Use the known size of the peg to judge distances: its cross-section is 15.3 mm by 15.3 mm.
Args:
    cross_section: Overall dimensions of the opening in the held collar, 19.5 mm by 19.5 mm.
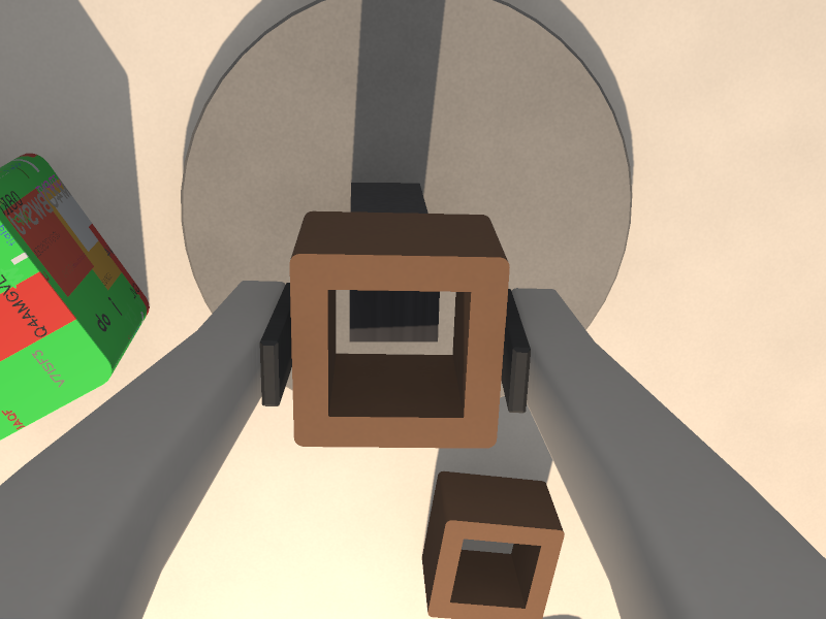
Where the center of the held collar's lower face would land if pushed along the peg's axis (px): [394, 290]
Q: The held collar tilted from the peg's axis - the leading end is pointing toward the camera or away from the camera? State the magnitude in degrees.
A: Away, 1°
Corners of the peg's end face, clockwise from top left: [349, 258], [441, 258], [437, 342], [349, 342]
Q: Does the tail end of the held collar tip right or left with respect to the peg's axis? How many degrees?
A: Left, 2°
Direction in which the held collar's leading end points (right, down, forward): [-0.03, -0.37, 0.93]
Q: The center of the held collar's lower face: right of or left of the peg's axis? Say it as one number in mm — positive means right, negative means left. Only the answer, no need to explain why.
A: 0.2
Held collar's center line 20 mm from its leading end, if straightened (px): [401, 351]
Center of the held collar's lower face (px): [395, 300]
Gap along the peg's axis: 4.6 mm
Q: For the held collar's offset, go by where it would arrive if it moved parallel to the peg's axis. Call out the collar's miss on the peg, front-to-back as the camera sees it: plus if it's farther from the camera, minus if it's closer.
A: -2.0 mm
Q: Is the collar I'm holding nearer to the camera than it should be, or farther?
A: It's nearer than it should be.
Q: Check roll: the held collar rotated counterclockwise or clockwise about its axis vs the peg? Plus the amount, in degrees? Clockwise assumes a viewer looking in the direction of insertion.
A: 0°
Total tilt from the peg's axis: 2°
